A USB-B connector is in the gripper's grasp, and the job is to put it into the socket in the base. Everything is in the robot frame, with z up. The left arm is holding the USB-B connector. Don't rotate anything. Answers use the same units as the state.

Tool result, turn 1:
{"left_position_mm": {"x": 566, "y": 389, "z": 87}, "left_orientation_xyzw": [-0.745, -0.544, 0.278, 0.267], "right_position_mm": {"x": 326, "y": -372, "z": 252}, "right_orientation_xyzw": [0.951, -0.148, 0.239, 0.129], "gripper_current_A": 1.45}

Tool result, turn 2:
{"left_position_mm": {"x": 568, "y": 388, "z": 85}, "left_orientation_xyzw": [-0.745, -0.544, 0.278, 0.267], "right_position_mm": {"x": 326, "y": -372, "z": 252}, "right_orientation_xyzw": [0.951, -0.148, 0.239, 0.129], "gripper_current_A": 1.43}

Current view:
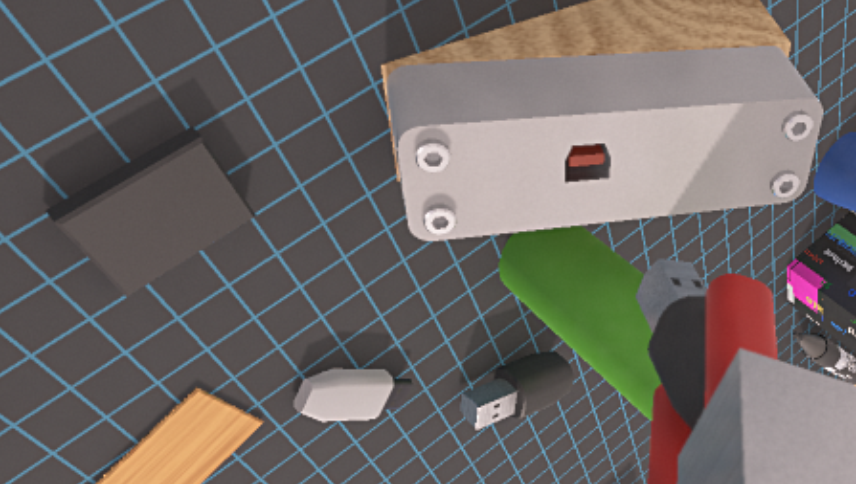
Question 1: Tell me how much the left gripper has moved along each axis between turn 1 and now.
{"x": 2, "y": -1, "z": -2}

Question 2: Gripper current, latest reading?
1.43 A
